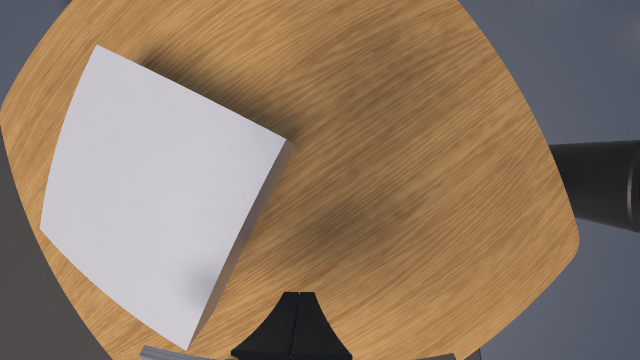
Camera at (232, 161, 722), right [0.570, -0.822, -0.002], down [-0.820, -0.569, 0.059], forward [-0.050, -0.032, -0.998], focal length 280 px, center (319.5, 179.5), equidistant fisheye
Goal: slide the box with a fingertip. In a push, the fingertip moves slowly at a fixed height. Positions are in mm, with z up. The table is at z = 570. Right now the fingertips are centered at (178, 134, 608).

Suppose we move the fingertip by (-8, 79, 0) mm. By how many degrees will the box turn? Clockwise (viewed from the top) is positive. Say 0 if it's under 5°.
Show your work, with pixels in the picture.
The push goes from (299, 297) to (153, 211).
In the picture, it goes mostly left.
The center of mass is at (145, 191). Projected to the push's height, it's at (127, 194).
The push's line passes through the center of mass.
Pushing left, through the center of mass, slides it with almost no turn.
Answer: 0

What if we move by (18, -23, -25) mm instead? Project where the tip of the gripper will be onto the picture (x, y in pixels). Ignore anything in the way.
(358, 272)

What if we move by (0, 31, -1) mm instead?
(242, 258)

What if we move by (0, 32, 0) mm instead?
(239, 258)

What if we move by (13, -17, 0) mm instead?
(346, 294)

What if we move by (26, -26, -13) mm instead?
(375, 273)
